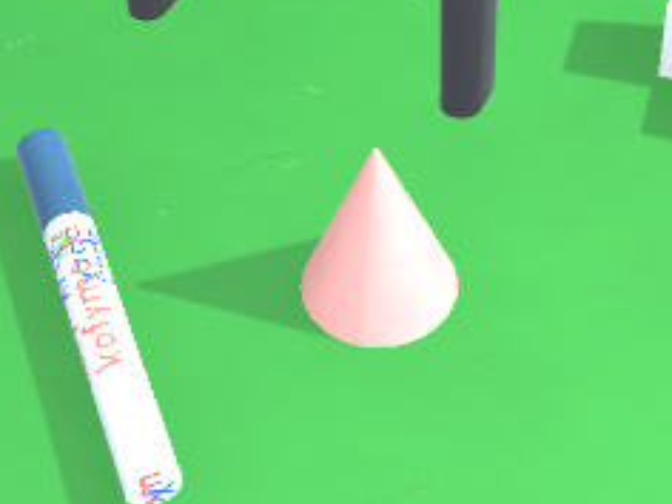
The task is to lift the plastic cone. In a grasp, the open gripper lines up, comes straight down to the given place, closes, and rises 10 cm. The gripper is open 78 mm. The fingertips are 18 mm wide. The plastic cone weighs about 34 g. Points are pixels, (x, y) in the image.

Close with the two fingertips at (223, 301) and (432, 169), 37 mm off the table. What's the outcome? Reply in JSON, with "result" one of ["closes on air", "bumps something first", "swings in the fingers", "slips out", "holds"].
{"result": "holds"}
